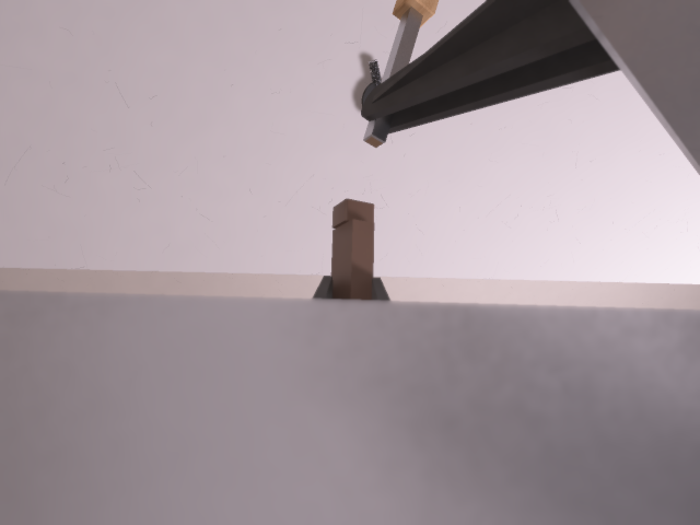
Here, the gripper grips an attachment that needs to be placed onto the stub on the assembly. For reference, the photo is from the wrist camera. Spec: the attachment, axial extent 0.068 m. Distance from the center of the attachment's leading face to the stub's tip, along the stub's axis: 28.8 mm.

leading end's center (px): (353, 205)
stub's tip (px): (373, 142)
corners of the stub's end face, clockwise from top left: (364, 141), (371, 136), (383, 143), (375, 148)
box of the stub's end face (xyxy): [364, 136, 383, 148]
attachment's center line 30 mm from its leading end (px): (351, 285)
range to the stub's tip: 15.9 cm
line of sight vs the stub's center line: 60°
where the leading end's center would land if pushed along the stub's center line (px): (373, 138)
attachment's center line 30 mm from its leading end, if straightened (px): (329, 281)

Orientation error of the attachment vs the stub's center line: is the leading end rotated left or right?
left

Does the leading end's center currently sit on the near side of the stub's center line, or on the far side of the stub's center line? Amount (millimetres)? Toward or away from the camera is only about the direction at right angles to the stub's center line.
near side, 3 mm

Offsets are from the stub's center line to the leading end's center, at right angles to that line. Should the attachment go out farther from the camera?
Yes

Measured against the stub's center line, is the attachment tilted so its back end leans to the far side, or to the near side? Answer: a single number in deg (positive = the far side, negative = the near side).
+1

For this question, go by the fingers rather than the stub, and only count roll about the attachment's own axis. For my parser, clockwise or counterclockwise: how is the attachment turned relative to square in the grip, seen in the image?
clockwise

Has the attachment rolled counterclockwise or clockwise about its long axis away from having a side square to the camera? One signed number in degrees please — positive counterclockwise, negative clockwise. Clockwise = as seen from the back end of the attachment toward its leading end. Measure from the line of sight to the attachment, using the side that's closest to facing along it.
-27
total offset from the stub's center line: 3 mm
